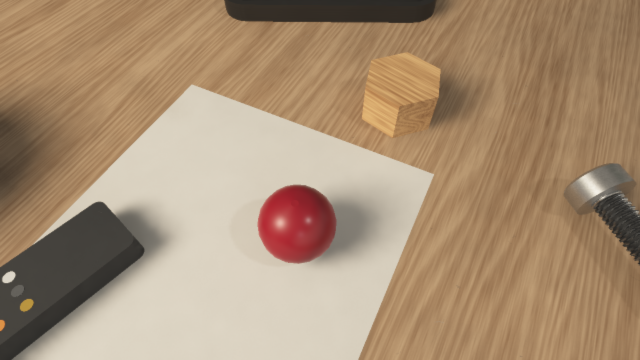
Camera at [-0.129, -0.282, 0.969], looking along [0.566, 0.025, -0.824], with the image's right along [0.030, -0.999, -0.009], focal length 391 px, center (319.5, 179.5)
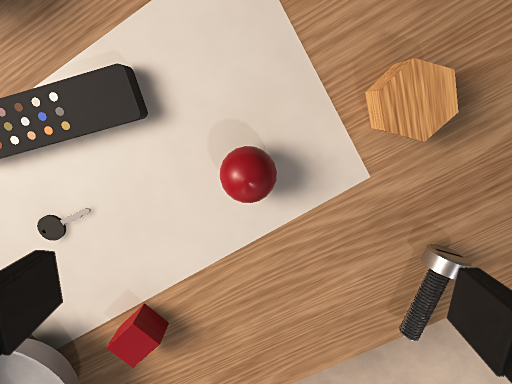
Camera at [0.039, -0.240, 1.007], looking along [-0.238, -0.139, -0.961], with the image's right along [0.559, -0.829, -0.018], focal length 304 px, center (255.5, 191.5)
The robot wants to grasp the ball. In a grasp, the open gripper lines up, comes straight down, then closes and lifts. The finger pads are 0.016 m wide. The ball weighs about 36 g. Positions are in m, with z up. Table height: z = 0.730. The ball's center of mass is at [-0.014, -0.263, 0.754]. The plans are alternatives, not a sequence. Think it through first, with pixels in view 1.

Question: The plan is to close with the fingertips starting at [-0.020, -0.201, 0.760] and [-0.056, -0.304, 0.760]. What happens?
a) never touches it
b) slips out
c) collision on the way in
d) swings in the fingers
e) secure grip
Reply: Open fingertips: [195, 225] and [368, 288]
Their height above the table: 0.030 m
Way in: clear.
The fingers overlap it by 0.011 m from their tips.
They meet a corner or a slope.
That's too steep for friction to hold.
Answer: b

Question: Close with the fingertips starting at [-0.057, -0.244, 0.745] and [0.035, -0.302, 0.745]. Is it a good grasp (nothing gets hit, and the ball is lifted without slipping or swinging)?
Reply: Open fingertips: [260, 296] and [358, 169]
Their height above the table: 0.015 m
Way in: clear.
The fingers overlap it by 0.033 m from their tips.
Width at the pads: 0.048 m
Once gripped, the pads press on it head-on.
Weight: about 36 g
Center of mass: [297, 223], 0.007 m horizontally from the middle of where it's gripped
The pads can hold that.
Answer: Yes

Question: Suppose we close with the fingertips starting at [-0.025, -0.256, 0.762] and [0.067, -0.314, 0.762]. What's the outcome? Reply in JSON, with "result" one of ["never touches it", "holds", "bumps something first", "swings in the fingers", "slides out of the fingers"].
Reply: Open fingertips: [283, 233] and [375, 119]
Their height above the table: 0.032 m
Way in: a finger hits the ball at [281, 224].
Answer: {"result": "bumps something first"}

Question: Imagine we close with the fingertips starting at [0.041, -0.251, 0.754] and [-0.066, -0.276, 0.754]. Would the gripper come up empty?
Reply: Open fingertips: [286, 153] and [315, 307]
Their height above the table: 0.024 m
Way in: clear.
The fingers overlap it by 0.024 m from their tips.
Width at the pads: 0.047 m
Once gripped, the pads press on it head-on.
Weight: about 36 g
Center of mass: [297, 223], 0.002 m horizontally from the middle of where it's gripped
The pads can hold that.
Answer: No.
